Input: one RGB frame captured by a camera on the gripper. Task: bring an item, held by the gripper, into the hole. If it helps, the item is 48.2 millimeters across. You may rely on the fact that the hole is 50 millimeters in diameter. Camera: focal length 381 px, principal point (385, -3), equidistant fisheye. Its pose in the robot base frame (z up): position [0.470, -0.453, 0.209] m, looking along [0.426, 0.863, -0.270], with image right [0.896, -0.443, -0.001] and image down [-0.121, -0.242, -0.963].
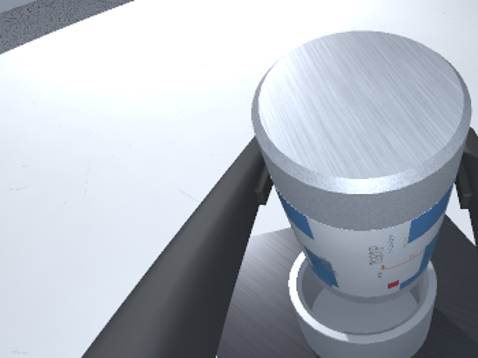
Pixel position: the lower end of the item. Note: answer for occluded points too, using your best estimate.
(368, 249)
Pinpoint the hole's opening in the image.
(362, 279)
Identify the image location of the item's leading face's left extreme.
(313, 250)
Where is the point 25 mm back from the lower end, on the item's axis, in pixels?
(367, 224)
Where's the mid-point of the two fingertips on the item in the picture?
(366, 133)
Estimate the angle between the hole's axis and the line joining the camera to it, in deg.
32.0
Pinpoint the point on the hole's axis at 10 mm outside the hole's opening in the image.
(361, 267)
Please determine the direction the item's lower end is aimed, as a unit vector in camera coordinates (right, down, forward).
[-0.01, 0.86, 0.52]
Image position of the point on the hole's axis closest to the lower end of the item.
(360, 262)
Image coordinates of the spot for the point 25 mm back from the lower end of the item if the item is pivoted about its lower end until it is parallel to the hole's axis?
(366, 209)
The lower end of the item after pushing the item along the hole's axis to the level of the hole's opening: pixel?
(369, 267)
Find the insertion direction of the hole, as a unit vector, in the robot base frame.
[0.00, 0.00, -1.00]
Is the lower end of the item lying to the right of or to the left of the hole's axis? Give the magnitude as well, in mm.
3.4 mm right
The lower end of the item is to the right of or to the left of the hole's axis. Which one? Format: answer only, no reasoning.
Right
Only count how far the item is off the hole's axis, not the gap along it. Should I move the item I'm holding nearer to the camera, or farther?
I should move it nearer.
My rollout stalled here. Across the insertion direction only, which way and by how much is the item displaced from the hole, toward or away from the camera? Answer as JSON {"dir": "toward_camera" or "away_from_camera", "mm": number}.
{"dir": "away_from_camera", "mm": 6.3}
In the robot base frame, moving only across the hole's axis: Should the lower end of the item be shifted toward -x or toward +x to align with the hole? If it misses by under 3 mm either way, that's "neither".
-x
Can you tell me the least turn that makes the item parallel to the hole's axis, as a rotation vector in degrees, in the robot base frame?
[-14, 6, 0]
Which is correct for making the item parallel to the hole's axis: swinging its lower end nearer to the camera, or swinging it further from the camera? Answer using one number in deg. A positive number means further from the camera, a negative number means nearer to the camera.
-15.4
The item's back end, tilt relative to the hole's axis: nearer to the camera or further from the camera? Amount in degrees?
15.4° nearer
